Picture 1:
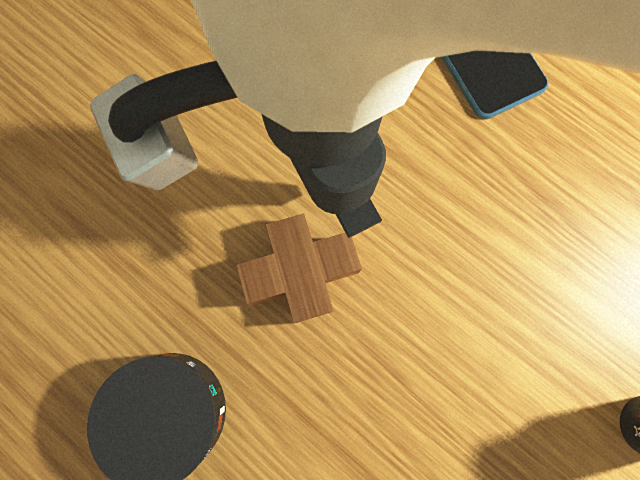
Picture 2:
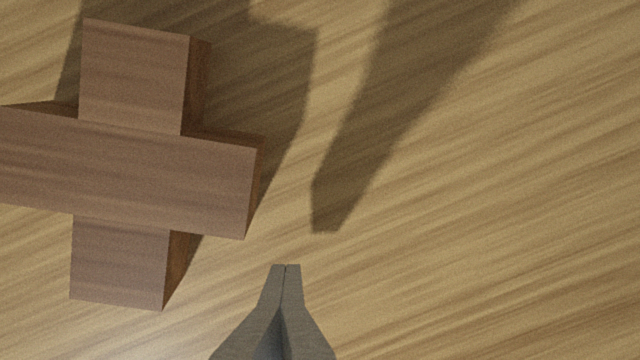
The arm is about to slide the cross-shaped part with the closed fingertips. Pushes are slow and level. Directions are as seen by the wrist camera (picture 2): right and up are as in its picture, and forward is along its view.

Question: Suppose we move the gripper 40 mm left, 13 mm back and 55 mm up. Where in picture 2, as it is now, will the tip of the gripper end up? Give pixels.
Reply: (155, 125)

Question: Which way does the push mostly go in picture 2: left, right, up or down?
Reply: up

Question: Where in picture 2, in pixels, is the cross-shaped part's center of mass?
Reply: (142, 166)

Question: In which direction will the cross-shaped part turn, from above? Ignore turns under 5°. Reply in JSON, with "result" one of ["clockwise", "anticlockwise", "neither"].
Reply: {"result": "anticlockwise"}

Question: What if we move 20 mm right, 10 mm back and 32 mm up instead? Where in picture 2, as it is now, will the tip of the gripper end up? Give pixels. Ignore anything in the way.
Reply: (346, 196)

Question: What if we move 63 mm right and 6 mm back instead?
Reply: (476, 294)

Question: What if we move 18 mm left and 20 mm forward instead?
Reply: (244, 278)

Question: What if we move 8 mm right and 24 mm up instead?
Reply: (310, 221)

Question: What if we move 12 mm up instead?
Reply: (286, 254)
